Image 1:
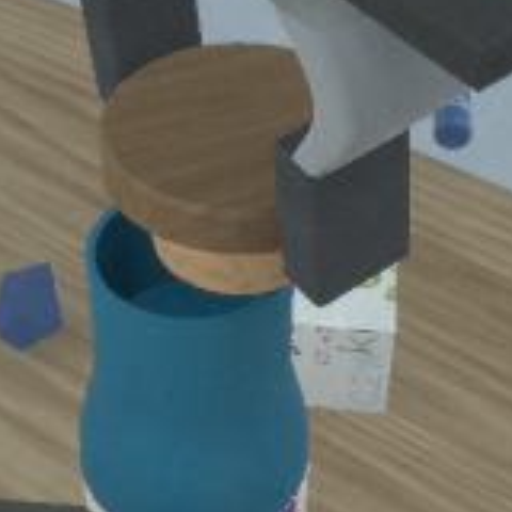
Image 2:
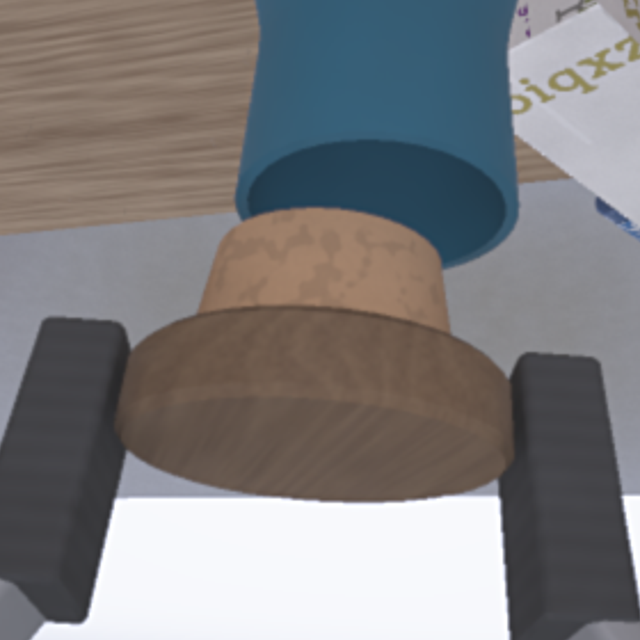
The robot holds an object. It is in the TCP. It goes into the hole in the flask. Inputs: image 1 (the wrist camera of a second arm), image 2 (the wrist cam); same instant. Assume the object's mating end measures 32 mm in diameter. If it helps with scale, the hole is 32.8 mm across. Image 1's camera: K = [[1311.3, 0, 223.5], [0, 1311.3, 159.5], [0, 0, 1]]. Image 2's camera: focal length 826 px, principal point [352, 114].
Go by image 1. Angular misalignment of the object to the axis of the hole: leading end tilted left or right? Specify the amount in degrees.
0°
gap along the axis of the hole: 4.6 mm
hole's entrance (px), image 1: [190, 249]
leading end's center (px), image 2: [329, 265]
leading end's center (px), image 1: [239, 232]
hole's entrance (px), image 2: [375, 213]
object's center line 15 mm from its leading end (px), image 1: [240, 163]
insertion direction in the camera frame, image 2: [0.05, -0.80, 0.60]
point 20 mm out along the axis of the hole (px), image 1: [188, 158]
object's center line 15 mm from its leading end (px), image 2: [319, 379]
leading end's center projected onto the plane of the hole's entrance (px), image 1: [239, 252]
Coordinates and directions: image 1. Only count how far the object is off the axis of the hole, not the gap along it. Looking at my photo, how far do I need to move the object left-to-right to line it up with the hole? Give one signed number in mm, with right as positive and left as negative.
-8.4 mm
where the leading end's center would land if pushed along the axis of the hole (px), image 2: [331, 234]
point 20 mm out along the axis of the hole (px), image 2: [369, 367]
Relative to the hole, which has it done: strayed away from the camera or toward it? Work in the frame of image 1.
toward
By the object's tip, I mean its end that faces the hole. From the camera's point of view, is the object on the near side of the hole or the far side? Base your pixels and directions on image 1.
The near side.
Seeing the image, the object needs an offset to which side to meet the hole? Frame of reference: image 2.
The right
